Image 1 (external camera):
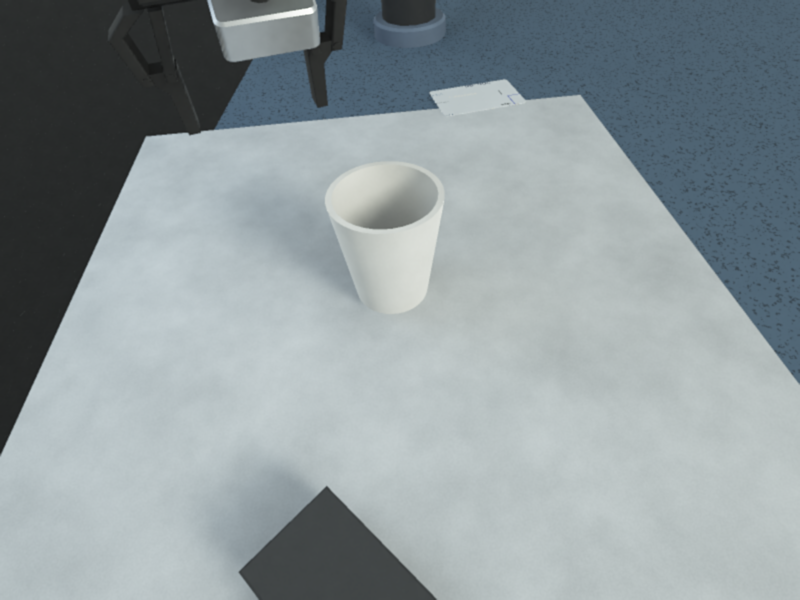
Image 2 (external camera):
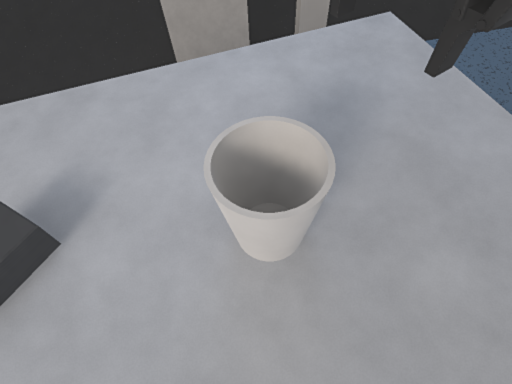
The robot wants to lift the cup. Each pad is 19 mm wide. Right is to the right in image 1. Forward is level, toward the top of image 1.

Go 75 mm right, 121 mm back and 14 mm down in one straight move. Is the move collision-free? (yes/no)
no
